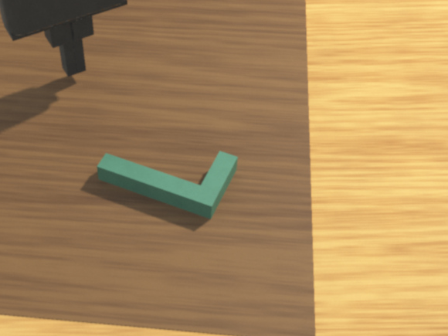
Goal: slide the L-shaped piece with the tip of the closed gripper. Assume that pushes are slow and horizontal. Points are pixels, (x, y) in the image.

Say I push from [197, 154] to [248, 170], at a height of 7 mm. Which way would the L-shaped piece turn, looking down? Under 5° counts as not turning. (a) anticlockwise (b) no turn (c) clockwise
c
